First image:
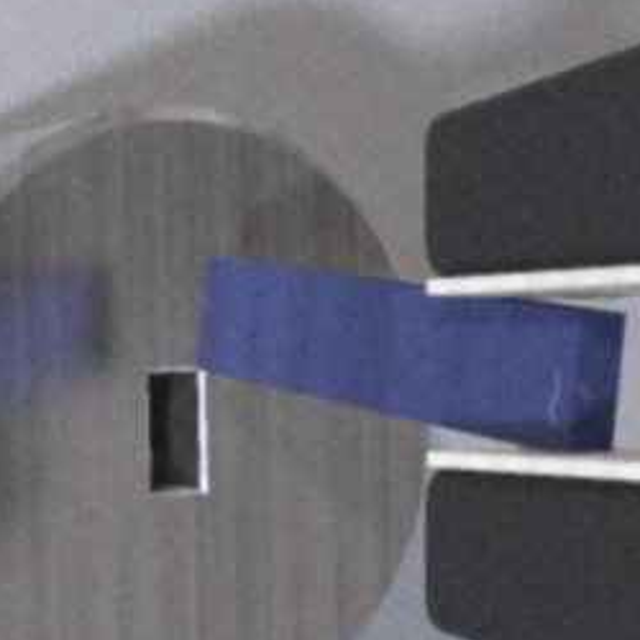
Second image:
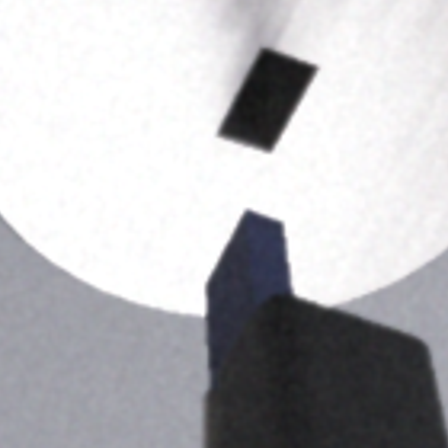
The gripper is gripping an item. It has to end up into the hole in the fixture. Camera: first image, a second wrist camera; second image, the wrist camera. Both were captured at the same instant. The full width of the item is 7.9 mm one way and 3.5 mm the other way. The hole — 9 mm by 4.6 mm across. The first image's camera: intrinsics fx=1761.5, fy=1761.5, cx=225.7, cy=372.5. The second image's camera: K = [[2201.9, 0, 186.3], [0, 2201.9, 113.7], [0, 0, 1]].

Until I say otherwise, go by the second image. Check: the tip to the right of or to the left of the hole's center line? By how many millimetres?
left, 2 mm
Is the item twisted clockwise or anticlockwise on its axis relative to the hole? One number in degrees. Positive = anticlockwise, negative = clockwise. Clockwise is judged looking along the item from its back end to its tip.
-2
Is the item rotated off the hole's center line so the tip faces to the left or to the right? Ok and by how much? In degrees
left, 2°
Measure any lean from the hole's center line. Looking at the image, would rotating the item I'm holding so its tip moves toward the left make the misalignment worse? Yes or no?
Yes
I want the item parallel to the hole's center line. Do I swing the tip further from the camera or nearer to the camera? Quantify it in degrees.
nearer, 8°
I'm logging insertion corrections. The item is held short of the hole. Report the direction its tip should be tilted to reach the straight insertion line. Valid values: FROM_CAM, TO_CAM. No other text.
TO_CAM
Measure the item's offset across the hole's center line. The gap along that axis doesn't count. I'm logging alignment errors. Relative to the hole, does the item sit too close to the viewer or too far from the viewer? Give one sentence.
It sits too far from the viewer.
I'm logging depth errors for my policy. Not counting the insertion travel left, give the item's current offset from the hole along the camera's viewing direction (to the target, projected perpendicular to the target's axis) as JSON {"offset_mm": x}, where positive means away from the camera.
{"offset_mm": 8}
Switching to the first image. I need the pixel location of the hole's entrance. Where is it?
x=176, y=431
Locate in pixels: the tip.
x=219, y=313
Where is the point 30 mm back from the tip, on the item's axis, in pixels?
x=521, y=370
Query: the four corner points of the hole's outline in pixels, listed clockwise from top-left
x=149, y=372, x=200, y=370, x=203, y=489, x=152, y=493
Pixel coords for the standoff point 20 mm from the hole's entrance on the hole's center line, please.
x=339, y=439
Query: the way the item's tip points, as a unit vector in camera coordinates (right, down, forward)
[-0.58, -0.13, 0.81]
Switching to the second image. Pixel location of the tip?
x=243, y=252
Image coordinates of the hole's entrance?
x=266, y=101
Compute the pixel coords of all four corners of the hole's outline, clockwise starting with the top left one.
x=263, y=49, x=316, y=68, x=270, y=152, x=218, y=134
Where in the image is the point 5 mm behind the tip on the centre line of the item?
x=247, y=287
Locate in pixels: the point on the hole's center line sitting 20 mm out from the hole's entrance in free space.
x=274, y=263
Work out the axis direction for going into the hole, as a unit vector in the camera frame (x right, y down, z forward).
[0.00, -0.59, 0.81]
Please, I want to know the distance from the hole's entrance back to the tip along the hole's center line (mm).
9 mm
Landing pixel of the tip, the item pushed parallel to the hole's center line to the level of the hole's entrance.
x=242, y=186
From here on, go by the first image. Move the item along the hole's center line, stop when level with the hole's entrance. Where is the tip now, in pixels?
x=156, y=317
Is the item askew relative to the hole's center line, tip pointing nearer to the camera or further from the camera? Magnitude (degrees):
nearer, 1°
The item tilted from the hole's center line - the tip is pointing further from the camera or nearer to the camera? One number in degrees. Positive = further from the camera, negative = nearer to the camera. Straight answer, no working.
-1
